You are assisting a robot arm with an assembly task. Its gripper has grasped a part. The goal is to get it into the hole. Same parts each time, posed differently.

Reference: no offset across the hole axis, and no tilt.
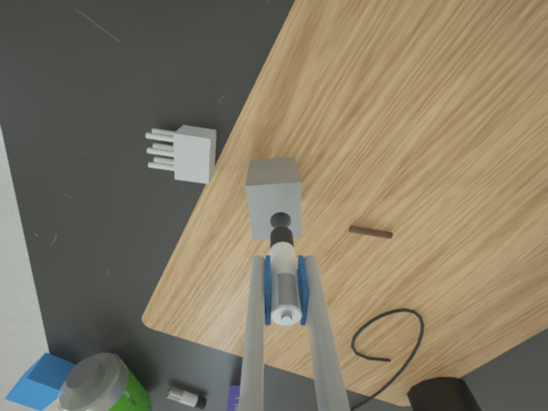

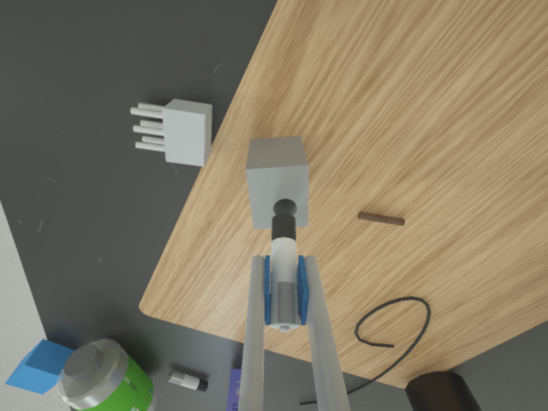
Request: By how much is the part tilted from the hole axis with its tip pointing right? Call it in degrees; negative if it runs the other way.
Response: 3
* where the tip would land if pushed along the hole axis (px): [283, 211]
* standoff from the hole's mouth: 5.4 mm
